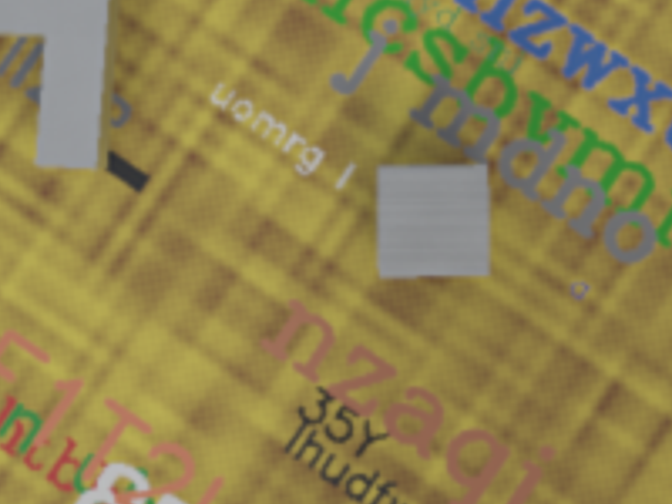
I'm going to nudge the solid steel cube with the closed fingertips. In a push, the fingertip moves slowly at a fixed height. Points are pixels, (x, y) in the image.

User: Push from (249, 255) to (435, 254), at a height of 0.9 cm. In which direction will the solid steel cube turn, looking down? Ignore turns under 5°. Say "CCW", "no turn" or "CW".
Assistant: CCW
